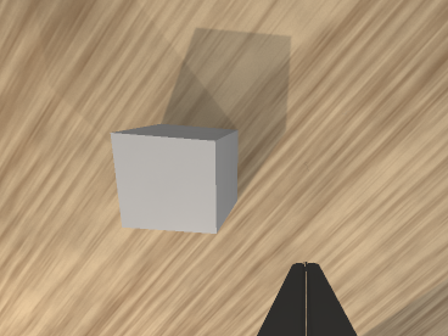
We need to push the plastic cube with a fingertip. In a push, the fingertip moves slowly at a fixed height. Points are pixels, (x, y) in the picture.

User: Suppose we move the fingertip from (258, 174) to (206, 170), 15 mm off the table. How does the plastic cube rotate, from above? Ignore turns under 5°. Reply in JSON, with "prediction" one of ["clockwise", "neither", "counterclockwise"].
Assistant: {"prediction": "neither"}
